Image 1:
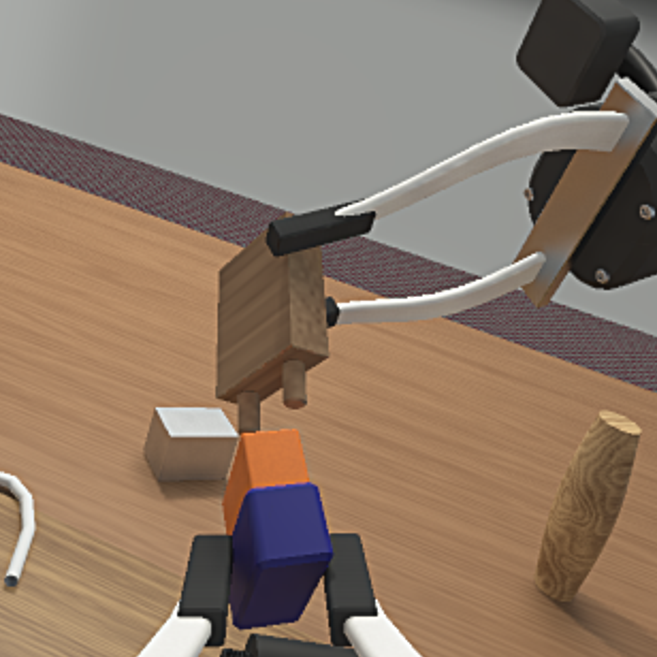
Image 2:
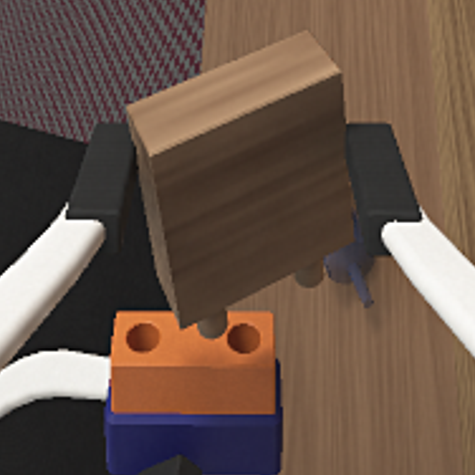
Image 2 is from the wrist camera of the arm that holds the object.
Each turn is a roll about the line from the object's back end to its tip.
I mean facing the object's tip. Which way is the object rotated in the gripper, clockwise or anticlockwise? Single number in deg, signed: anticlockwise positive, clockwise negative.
-25

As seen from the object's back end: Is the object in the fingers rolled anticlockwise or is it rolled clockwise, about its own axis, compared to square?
Anticlockwise
